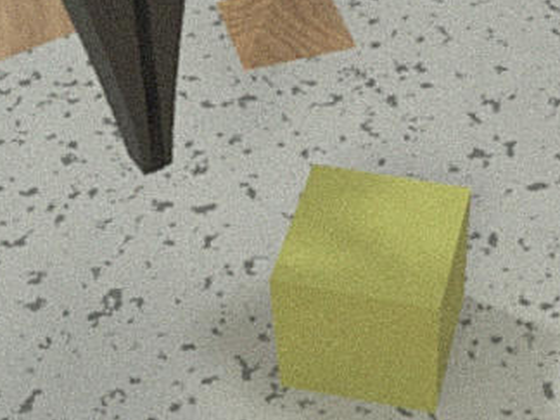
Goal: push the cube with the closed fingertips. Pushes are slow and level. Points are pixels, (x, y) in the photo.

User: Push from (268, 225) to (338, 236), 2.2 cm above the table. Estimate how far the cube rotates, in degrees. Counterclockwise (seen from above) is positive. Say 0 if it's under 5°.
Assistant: -21
